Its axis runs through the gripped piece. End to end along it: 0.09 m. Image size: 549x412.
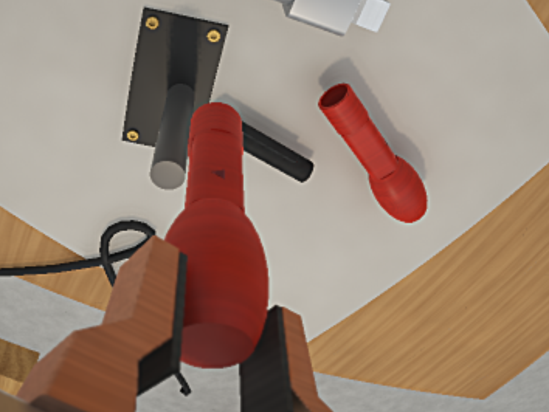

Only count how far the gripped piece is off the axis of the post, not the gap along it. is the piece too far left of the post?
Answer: no

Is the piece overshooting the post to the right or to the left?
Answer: right

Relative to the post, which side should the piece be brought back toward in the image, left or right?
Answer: Left

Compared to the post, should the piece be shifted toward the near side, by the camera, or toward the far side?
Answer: Toward the far side, 24.9 mm.

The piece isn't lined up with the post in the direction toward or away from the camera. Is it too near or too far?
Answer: Too near
